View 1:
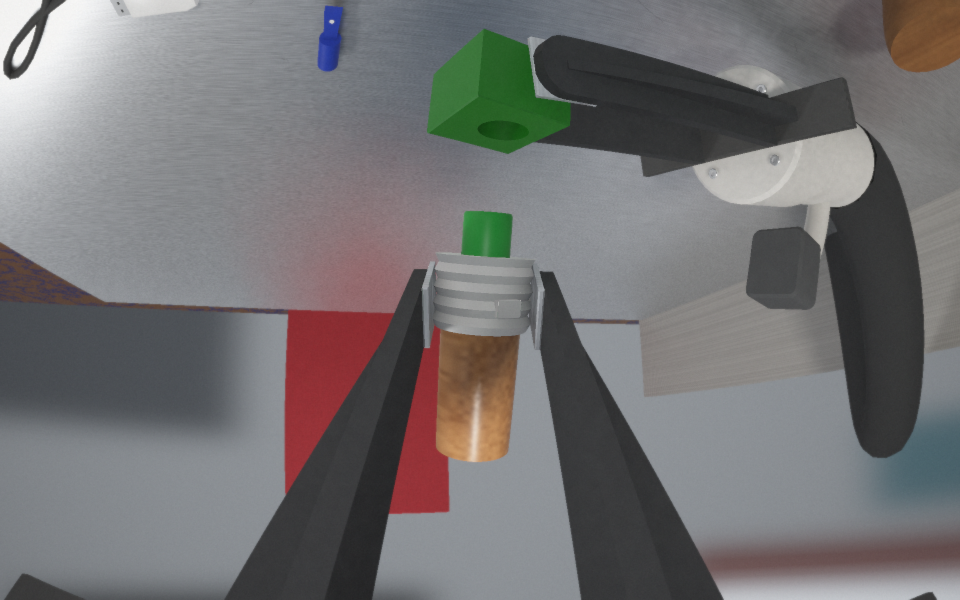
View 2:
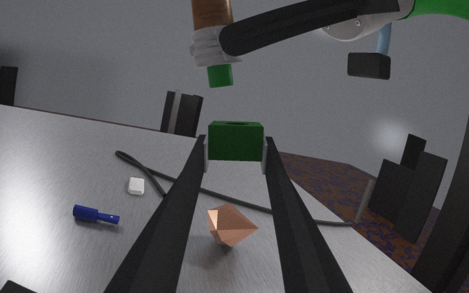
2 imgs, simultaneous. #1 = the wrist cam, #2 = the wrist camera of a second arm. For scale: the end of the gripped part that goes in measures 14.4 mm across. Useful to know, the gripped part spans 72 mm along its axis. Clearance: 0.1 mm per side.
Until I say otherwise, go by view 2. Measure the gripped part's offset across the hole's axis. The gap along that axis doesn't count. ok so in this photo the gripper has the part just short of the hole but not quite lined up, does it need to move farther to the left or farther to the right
farther to the right
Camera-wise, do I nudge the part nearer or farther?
farther
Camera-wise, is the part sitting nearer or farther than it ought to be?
nearer
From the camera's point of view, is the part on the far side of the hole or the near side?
The near side
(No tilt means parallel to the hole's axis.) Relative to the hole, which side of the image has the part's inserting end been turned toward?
Right
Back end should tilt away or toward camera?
away
